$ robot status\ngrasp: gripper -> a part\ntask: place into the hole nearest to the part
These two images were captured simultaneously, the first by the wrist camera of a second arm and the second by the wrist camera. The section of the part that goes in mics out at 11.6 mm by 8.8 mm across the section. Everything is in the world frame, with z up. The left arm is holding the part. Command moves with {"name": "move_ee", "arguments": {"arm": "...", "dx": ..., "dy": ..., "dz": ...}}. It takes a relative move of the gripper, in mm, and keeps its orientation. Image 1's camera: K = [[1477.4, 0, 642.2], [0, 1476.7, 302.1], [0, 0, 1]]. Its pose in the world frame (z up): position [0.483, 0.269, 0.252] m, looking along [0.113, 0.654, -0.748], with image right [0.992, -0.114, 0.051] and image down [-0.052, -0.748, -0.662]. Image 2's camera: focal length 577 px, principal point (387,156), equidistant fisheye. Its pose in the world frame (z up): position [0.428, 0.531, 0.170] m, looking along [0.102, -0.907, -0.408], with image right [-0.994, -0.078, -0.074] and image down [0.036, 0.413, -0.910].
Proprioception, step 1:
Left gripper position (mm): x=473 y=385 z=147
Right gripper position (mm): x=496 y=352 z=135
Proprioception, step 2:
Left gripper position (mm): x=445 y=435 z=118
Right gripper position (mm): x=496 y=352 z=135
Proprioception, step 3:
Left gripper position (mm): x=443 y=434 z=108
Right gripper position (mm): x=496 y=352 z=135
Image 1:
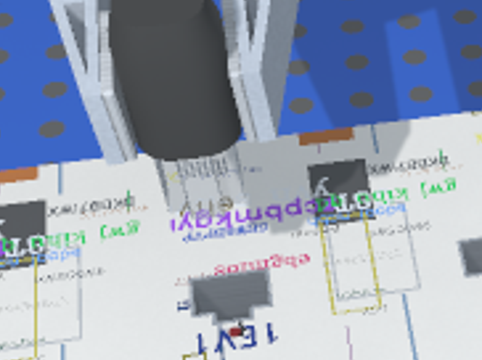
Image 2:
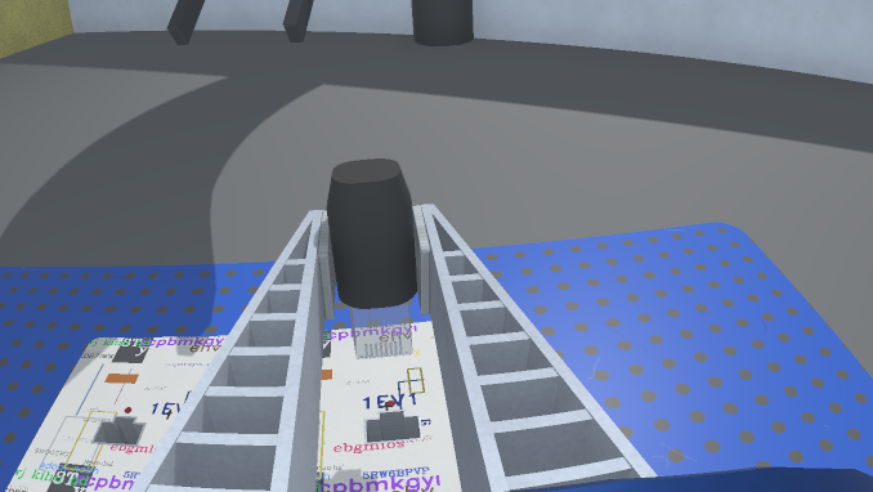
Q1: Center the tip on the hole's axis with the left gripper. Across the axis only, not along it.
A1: {"name": "move_ee", "arguments": {"arm": "left", "dx": 0, "dy": 0, "dz": 0}}

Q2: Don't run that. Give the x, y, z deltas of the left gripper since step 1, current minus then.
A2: x=-30 y=49 z=-39

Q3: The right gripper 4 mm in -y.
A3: {"name": "move_ee", "arguments": {"arm": "right", "dx": 0, "dy": -4, "dz": 0}}
